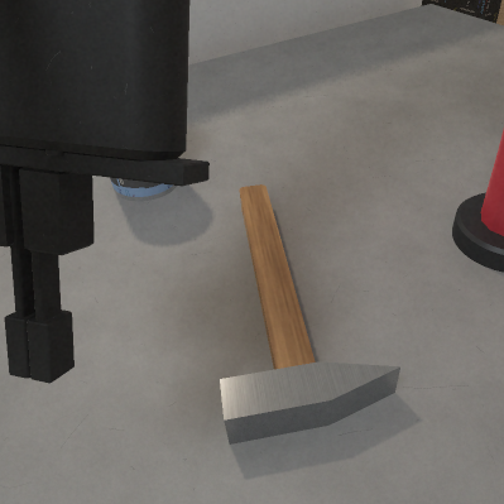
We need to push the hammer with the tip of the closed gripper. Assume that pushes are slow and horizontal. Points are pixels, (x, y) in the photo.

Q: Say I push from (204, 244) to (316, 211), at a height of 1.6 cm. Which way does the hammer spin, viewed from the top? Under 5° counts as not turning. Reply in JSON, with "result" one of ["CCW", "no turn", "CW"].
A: {"result": "CW"}

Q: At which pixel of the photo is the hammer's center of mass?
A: (292, 380)

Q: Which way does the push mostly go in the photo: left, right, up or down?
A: right
